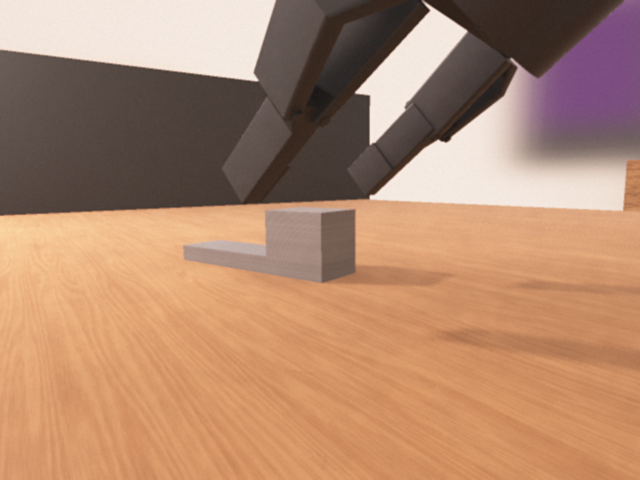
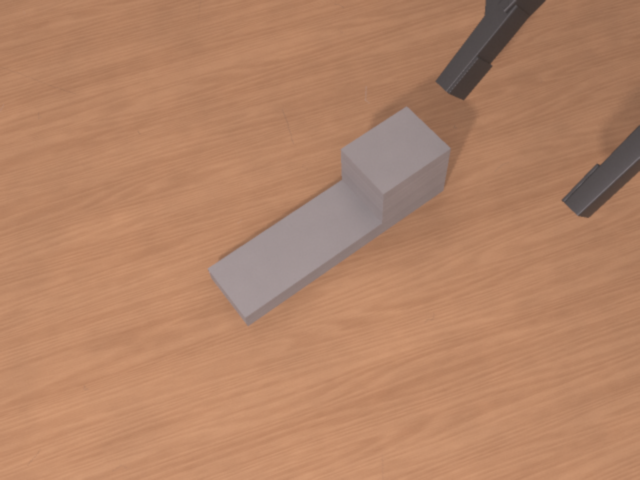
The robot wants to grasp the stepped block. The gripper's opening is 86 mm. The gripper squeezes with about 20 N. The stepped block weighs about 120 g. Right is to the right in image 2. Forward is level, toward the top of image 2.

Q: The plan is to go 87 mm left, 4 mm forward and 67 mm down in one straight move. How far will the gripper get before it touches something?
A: About 28 mm
